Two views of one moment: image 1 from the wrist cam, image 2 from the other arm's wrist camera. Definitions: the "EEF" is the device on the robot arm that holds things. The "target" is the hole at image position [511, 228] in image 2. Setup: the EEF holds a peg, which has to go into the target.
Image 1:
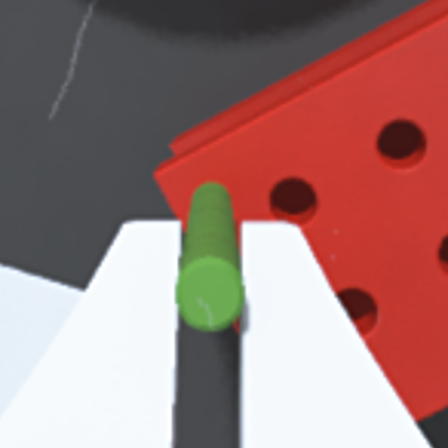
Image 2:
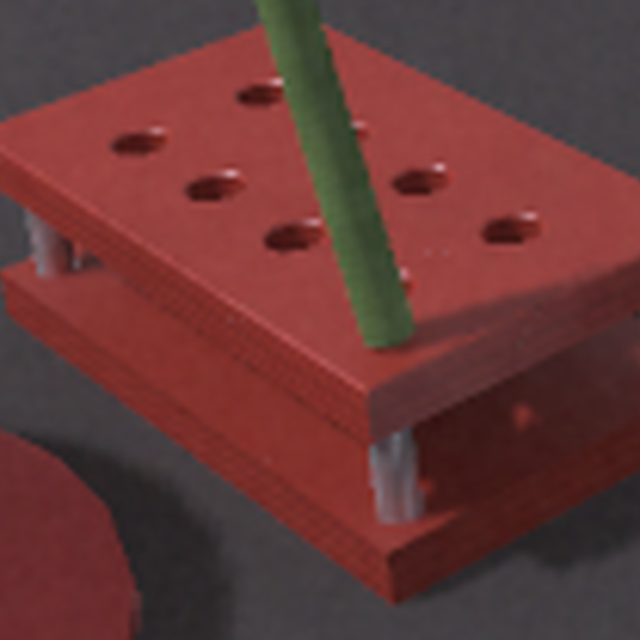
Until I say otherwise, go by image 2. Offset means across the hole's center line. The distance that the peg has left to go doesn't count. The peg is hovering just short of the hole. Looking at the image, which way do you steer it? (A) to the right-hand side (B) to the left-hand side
A
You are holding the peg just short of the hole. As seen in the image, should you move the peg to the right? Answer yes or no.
Yes
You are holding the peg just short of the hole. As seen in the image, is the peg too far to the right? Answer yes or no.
No
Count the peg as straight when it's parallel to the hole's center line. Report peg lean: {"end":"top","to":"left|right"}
{"end":"top","to":"left"}
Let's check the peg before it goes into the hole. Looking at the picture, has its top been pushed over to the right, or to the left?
Left
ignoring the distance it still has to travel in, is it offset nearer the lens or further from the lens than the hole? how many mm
nearer the lens, 21.9 mm
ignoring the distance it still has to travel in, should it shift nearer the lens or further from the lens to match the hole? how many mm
further from the lens, 21.9 mm
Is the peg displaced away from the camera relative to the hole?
No
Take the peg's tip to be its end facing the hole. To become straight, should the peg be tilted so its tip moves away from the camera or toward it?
It should be tilted so its tip moves away from the camera.
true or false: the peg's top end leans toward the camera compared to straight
false
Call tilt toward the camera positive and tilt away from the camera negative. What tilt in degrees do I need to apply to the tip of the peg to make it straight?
-4.2°
